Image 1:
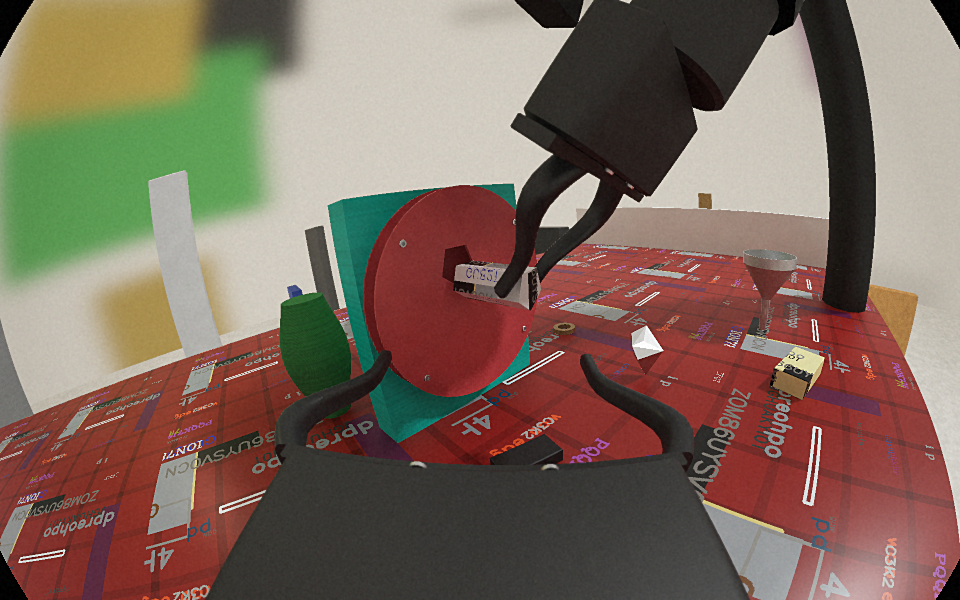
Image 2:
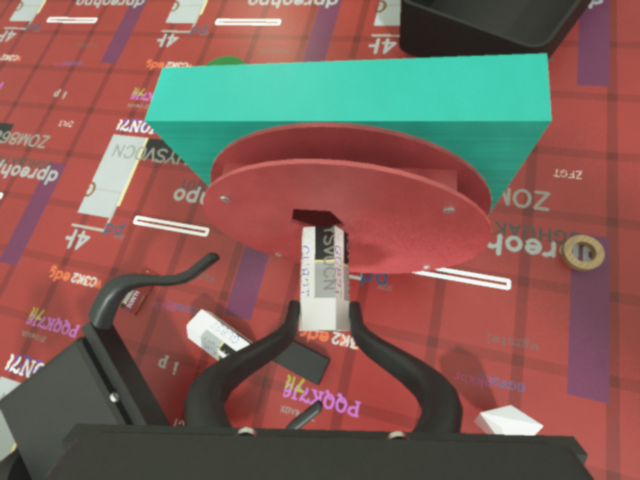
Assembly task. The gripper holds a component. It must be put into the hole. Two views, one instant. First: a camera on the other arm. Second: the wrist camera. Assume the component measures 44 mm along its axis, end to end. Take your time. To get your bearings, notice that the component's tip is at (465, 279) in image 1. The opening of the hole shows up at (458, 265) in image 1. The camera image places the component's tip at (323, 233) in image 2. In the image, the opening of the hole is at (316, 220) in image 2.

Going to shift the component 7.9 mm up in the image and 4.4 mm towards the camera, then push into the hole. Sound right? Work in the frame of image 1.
No. Tilt the component's back end 8 degrees towards the camera, pivoting on its tip. Then make that move, and push it straight in.
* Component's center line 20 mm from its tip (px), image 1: (492, 283)
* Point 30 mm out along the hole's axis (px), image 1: (495, 267)
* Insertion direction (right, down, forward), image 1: [-0.69, -0.13, 0.71]
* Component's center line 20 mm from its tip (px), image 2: (323, 275)
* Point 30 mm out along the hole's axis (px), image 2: (306, 285)
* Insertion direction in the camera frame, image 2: [0.14, -0.95, 0.30]
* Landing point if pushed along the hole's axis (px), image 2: (324, 227)
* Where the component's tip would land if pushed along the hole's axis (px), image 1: (462, 278)
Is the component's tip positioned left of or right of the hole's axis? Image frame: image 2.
Right
